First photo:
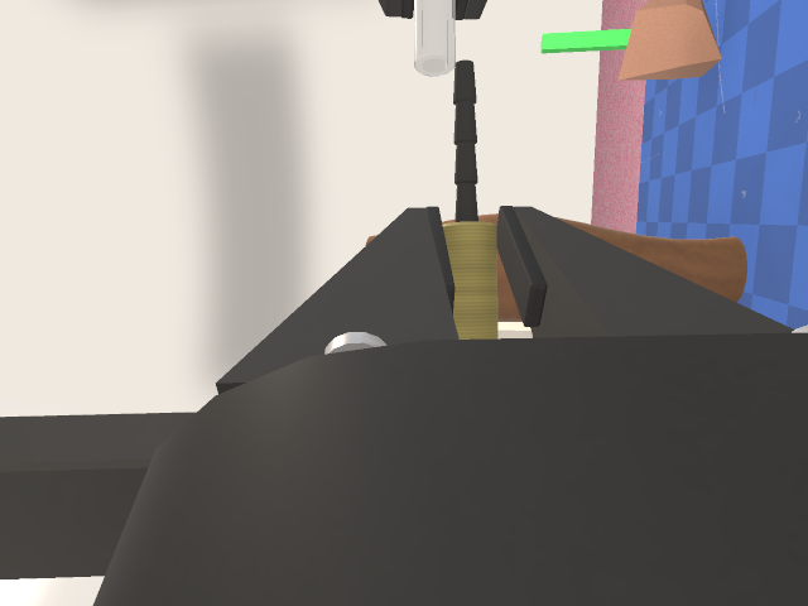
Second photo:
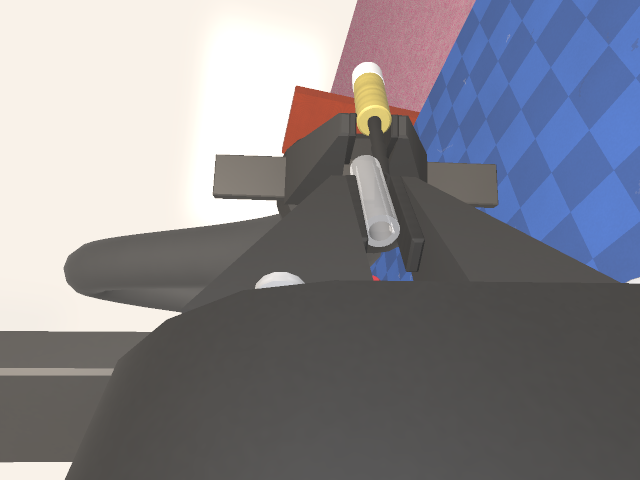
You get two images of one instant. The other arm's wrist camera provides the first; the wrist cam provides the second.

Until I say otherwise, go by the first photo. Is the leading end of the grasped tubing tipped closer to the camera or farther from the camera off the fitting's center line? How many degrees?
9 deg closer
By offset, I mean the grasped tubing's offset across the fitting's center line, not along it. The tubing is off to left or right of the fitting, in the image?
Left
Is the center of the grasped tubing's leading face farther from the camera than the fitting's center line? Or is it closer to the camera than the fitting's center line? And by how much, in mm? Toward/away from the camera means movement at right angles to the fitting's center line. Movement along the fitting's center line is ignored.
2.3 mm farther
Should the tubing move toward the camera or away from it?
toward
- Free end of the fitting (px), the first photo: (464, 63)
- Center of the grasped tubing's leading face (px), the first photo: (434, 66)
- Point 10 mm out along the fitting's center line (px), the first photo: (463, 7)
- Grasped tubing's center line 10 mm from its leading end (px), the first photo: (434, 15)
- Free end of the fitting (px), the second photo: (383, 177)
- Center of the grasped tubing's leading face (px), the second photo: (365, 168)
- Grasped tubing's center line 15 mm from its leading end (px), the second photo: (372, 198)
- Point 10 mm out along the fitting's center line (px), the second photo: (387, 201)
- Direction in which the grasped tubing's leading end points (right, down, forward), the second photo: [-0.02, -0.58, 0.82]
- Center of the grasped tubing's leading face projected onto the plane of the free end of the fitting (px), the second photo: (364, 166)
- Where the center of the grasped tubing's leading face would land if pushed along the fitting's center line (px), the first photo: (434, 70)
